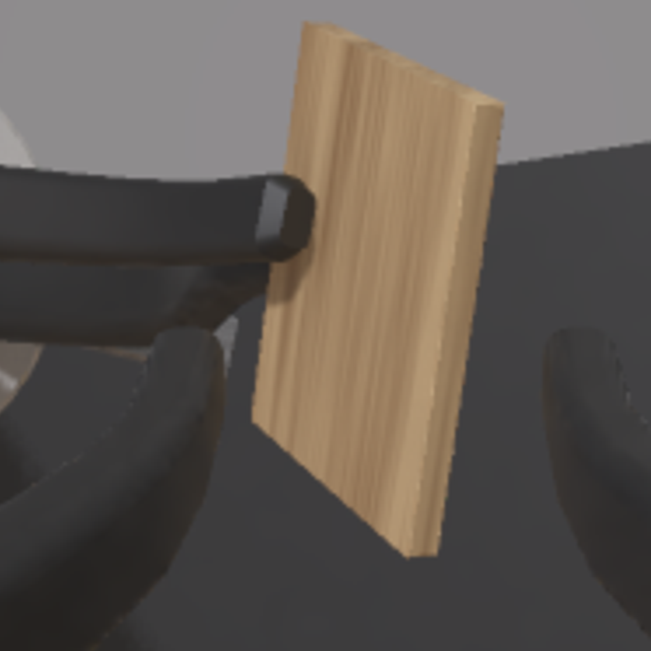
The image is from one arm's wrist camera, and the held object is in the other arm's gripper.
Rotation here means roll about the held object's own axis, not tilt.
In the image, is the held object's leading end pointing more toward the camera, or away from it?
toward

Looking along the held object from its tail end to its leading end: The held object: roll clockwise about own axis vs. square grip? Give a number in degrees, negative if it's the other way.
16

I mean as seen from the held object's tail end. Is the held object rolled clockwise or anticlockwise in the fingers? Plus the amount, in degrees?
16° clockwise

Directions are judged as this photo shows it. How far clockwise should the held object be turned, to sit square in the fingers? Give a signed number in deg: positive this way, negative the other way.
16
